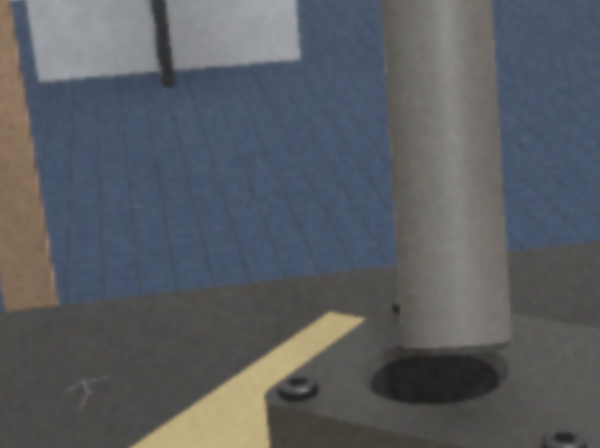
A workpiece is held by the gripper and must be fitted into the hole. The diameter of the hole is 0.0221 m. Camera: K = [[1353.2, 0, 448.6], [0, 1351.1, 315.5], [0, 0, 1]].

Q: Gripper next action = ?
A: Swing the workpiece's back end 22° nearer to the camera, pivoting on its leading end. Shift the workpiece 4 mm to the left and 2 mm further from the camera. Then guide it straight in.
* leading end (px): (457, 351)
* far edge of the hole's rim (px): (434, 344)
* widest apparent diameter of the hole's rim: 129 px
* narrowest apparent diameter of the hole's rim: 55 px
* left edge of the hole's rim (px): (370, 373)
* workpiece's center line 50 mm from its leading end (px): (439, 53)
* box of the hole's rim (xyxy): [370, 344, 499, 400]
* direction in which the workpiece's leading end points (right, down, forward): [0.06, 1.00, 0.03]
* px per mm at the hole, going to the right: 5.9
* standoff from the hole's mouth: 4 mm
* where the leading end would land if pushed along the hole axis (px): (458, 375)
